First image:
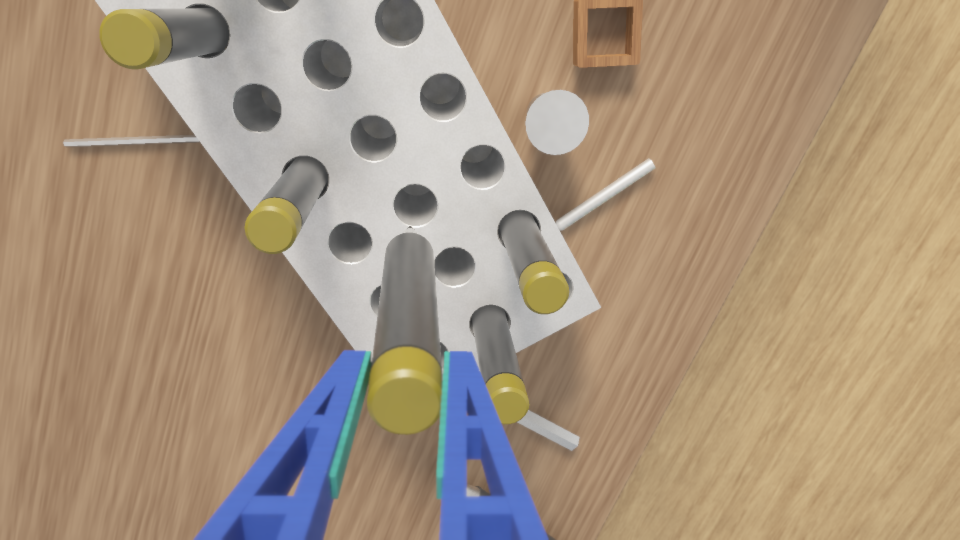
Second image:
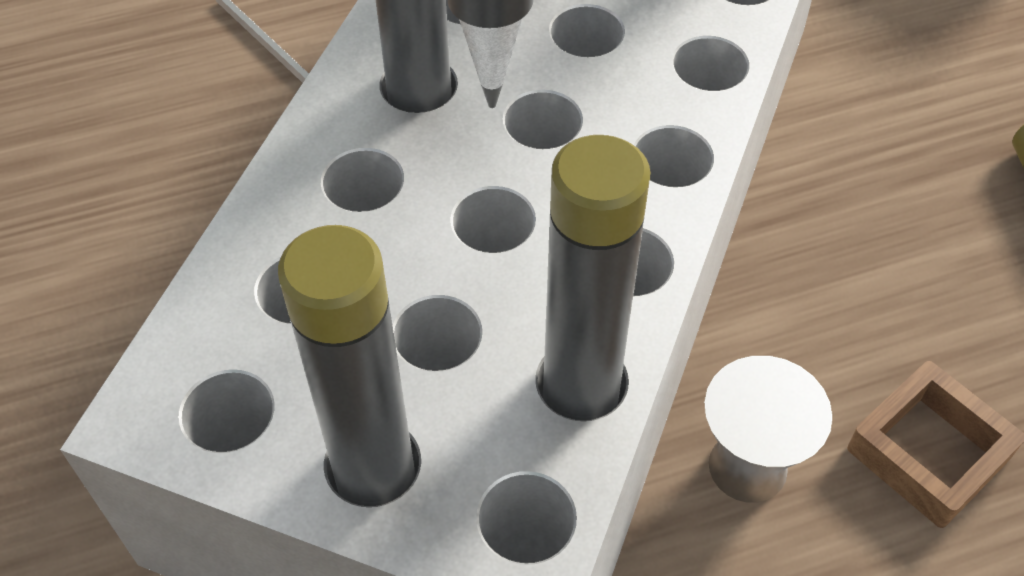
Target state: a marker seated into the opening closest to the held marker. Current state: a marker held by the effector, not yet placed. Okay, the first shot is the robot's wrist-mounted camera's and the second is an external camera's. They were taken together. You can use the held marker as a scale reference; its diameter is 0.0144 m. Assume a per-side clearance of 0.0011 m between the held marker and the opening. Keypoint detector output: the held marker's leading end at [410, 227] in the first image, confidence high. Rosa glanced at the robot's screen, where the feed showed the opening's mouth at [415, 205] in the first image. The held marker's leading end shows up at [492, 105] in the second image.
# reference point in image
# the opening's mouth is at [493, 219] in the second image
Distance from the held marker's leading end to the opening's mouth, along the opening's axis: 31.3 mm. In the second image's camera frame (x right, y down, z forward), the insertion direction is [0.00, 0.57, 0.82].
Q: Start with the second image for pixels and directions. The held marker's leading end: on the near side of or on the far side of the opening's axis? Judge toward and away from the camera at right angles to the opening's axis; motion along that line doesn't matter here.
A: Far side
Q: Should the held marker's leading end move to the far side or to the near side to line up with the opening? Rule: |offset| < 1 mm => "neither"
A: Near side
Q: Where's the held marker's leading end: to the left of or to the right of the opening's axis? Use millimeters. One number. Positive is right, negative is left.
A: 0.3
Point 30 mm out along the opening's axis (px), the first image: [414, 230]
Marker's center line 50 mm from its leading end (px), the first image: [408, 287]
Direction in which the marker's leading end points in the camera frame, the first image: [-0.09, -0.37, 0.92]
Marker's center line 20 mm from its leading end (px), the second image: [490, 24]
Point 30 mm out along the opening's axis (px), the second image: [490, 118]
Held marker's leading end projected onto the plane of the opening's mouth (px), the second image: [494, 211]
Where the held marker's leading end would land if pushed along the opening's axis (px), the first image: [411, 202]
